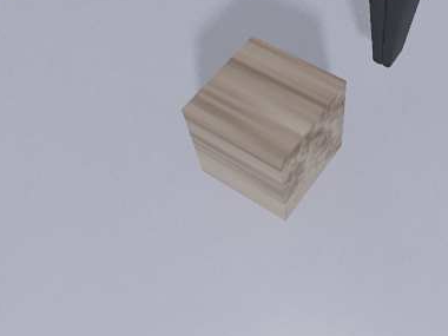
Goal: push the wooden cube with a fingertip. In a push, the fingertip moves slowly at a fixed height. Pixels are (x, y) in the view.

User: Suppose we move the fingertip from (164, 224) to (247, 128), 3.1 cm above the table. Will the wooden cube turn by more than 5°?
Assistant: No
